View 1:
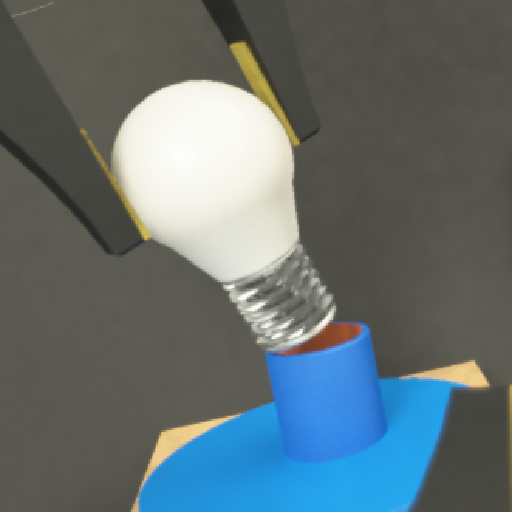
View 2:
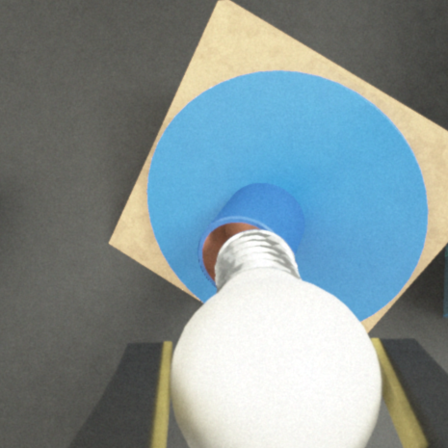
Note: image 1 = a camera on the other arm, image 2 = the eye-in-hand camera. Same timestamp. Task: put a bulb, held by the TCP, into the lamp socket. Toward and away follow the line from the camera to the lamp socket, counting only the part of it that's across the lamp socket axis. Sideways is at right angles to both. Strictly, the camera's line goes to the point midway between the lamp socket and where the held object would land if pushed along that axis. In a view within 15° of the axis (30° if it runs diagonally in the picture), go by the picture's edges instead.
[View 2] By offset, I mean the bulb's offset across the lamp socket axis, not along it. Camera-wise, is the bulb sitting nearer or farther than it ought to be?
nearer
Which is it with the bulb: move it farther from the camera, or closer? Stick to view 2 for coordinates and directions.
Move it farther from the camera, 3.4 mm.
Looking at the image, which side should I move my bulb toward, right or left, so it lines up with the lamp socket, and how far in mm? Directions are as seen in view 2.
Left, 2.8 mm
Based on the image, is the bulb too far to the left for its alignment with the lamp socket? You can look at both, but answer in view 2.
No
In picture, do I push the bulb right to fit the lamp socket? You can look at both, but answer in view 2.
No
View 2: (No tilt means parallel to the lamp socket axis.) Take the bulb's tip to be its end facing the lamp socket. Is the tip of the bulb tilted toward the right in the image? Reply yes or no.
no
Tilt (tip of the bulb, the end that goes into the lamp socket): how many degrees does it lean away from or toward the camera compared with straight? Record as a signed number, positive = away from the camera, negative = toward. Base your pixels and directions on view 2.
8°
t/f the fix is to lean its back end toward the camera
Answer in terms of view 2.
false
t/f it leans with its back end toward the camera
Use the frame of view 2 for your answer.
true
